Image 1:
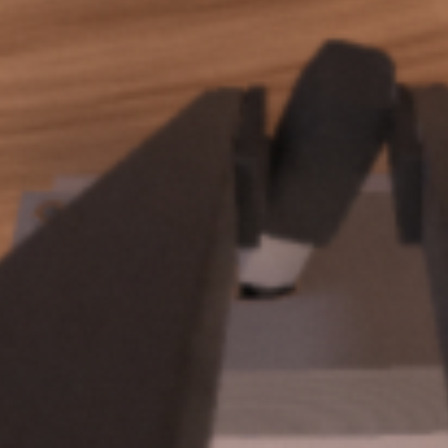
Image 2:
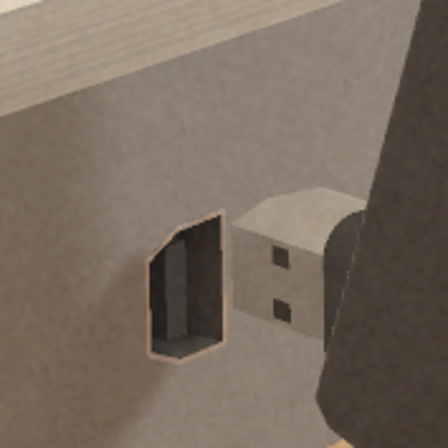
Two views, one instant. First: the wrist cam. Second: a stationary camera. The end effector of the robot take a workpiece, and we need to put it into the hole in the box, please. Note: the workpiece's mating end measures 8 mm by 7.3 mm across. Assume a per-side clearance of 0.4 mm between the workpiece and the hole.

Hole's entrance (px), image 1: (266, 275)
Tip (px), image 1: (265, 263)
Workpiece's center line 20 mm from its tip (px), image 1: (312, 168)
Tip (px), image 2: (275, 255)
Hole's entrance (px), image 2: (185, 292)
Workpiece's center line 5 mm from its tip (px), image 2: (321, 271)
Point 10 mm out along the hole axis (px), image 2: (310, 317)
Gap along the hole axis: 7.5 mm
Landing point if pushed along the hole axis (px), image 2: (182, 237)
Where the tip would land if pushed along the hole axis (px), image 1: (268, 297)
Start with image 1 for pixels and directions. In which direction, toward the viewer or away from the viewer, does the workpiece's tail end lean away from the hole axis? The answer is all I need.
Toward
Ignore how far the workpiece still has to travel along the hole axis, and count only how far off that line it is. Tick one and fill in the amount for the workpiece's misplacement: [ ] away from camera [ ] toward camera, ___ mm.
Toward camera, 3.8 mm
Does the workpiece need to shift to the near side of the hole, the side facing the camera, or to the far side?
far
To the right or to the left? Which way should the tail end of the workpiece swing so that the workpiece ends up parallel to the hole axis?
Left
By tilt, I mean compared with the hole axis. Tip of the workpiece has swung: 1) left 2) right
1
